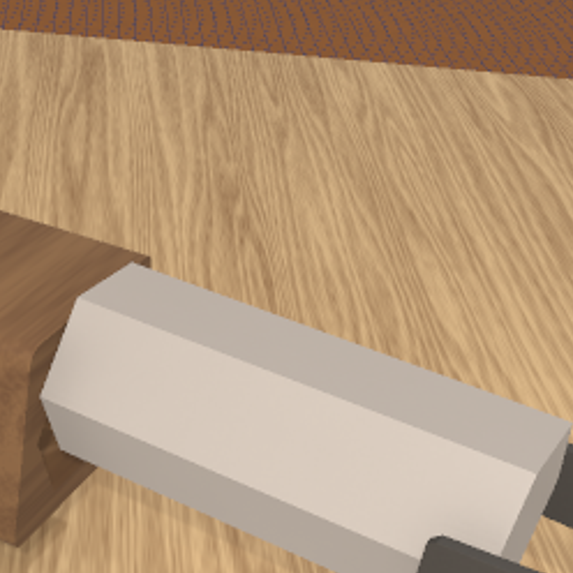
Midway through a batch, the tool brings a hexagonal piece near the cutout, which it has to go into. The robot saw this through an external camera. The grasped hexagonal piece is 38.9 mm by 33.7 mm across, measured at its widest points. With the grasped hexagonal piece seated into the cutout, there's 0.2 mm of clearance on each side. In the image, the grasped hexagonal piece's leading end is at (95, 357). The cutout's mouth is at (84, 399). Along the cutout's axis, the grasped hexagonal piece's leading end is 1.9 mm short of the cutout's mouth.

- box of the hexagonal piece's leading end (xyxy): [42, 266, 144, 444]
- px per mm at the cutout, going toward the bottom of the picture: 5.0
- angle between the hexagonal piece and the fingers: 0 degrees
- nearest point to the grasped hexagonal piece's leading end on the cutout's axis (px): (92, 402)
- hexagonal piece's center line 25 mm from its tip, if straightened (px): (212, 397)
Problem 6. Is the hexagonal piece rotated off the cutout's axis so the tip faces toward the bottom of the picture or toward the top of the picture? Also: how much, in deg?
3 degrees up
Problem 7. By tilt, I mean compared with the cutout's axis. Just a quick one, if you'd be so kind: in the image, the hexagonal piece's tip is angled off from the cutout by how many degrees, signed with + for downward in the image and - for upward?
-3°
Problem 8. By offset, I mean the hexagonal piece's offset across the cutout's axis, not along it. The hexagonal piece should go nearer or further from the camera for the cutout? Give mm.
Further, 7.3 mm.
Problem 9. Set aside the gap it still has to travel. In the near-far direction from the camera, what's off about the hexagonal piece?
It's too near the camera.
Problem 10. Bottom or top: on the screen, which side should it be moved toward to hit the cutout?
bottom
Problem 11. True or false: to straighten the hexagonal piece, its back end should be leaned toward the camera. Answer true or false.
false
